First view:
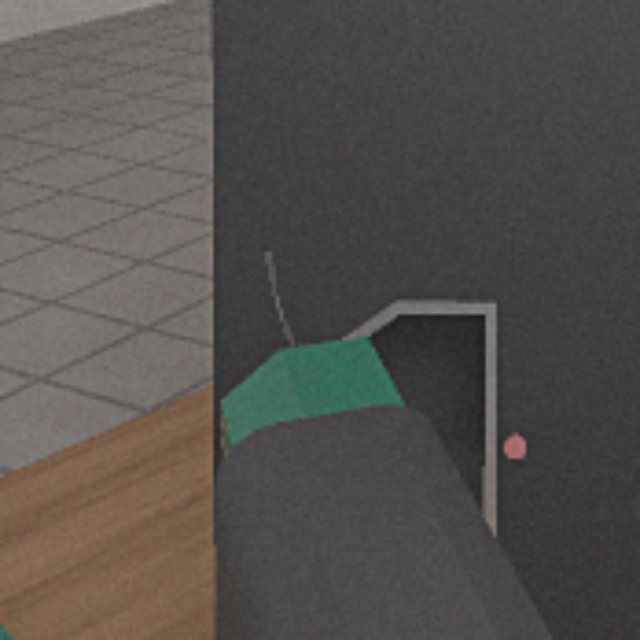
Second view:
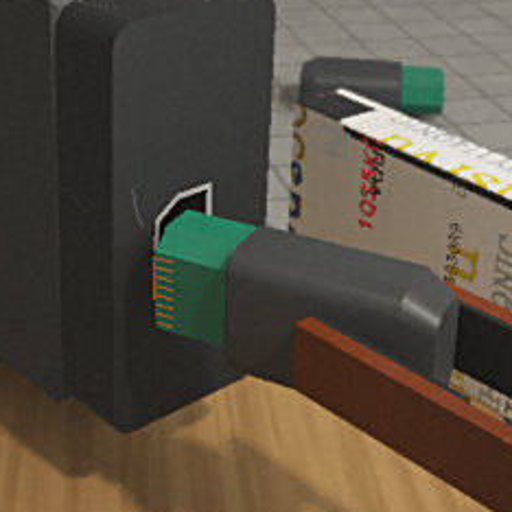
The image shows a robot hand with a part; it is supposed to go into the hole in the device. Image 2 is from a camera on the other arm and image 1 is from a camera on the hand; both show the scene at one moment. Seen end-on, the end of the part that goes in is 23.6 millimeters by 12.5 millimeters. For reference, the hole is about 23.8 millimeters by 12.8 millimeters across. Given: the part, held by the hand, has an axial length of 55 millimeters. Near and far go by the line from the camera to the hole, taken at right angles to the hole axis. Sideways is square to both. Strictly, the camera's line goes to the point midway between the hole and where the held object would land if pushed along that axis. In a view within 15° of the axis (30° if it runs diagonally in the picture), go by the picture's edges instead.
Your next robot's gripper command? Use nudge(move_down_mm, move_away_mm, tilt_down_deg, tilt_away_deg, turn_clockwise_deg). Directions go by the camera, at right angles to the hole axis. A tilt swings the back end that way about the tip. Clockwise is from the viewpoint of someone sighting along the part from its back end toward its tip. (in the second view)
nudge(-5.6, 7.2, 13, -15, 1)
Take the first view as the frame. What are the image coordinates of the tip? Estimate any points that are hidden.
[297, 483]
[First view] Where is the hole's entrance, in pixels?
[413, 445]
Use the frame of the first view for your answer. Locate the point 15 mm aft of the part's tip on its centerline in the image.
[329, 574]
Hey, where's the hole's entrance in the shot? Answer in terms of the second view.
[182, 249]
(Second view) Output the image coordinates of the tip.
[170, 275]
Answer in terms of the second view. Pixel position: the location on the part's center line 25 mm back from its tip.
[287, 308]
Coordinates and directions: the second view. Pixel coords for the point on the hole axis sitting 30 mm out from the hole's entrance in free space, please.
[288, 308]
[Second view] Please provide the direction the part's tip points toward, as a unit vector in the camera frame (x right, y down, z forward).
[-0.86, -0.18, 0.48]
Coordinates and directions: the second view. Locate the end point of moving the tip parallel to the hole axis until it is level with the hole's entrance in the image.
[148, 262]
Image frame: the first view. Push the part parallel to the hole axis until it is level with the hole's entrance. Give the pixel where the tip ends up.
[312, 443]
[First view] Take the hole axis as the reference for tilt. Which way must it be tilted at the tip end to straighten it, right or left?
right
